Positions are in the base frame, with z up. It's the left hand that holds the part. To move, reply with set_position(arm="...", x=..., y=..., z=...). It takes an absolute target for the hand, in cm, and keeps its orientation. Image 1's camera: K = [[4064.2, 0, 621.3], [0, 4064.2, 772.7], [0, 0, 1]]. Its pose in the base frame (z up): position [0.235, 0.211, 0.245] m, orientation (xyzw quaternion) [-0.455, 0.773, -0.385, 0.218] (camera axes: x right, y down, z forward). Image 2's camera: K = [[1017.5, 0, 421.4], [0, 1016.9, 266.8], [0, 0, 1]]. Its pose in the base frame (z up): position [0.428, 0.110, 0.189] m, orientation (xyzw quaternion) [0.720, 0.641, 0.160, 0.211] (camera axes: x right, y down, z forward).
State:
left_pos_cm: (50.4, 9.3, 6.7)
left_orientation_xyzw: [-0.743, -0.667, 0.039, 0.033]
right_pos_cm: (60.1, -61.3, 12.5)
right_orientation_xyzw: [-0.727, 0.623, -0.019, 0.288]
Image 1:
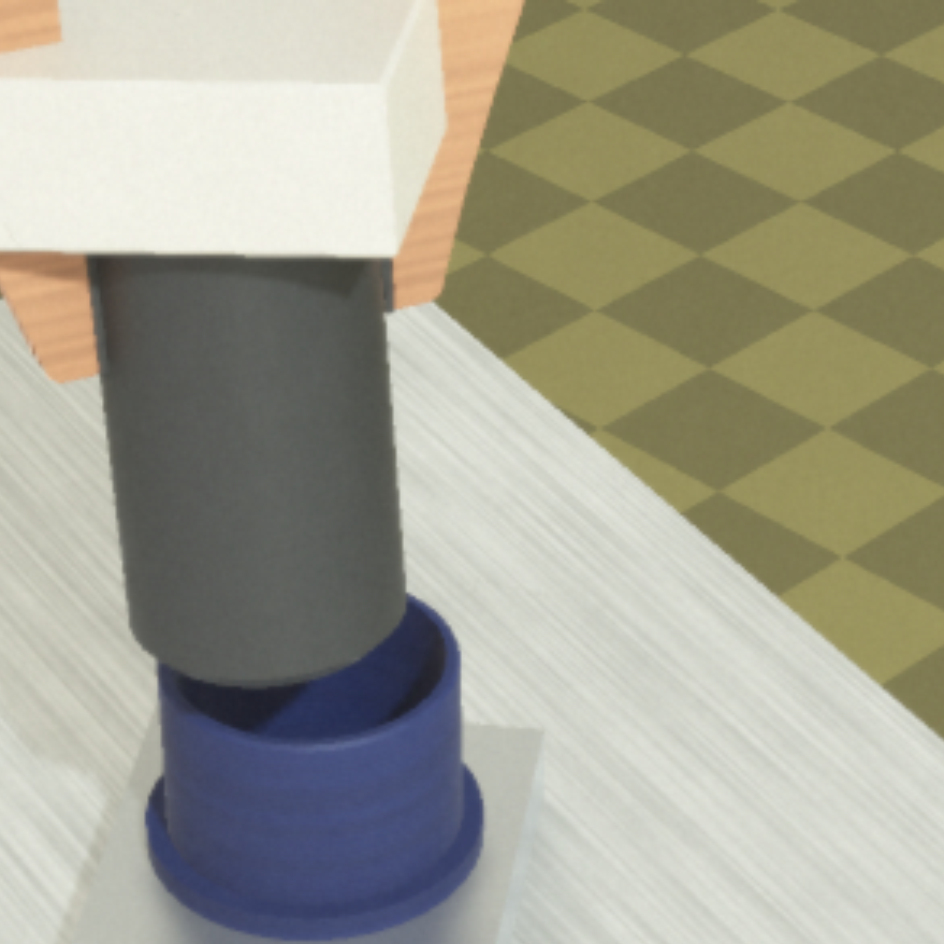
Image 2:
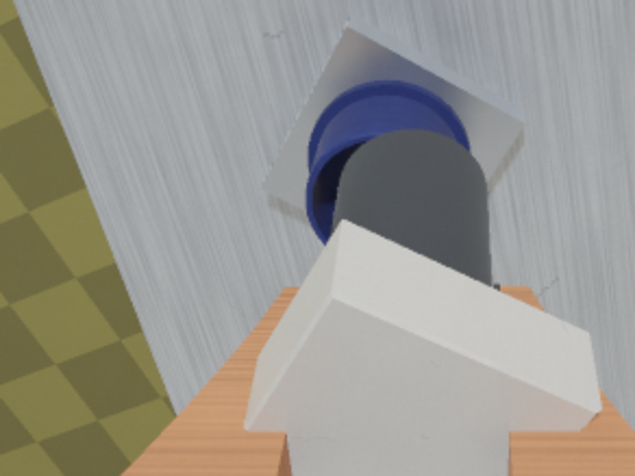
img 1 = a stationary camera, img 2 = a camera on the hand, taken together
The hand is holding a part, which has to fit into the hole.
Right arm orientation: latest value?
[-0.727, 0.623, -0.019, 0.288]
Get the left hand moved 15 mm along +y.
set_position(arm="left", x=50.4, y=10.8, z=6.7)
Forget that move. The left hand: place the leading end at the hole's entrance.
set_position(arm="left", x=51.2, y=8.6, z=5.6)
